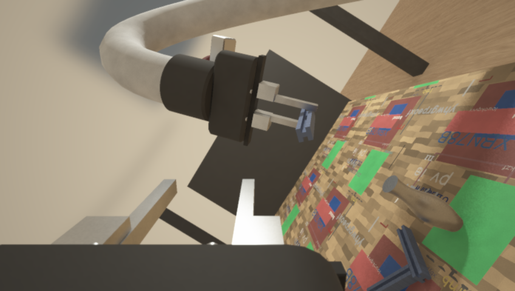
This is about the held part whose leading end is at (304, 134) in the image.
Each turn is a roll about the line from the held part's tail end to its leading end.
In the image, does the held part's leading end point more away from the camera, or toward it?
Toward
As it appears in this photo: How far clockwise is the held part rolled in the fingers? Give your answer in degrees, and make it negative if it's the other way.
-29
